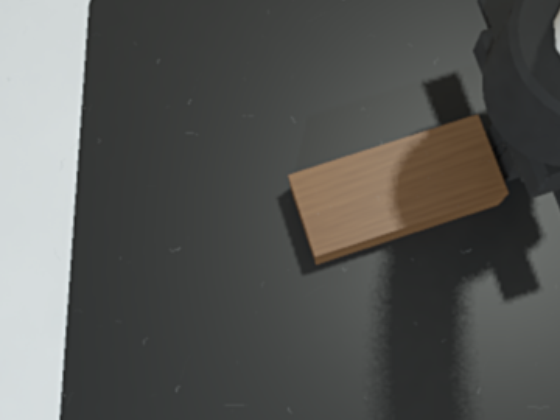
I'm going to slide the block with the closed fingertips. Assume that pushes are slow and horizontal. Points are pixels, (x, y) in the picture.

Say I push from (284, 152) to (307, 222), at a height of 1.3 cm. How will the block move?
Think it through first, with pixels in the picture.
In the picture, it goes mostly down.
The center of mass is at (395, 190).
The push's line passes left of the center of mass.
Pushing down, left of the center of mass, turns it counterclockwise.
Answer: It slides, and turns counterclockwise by about 30° (seen from above).
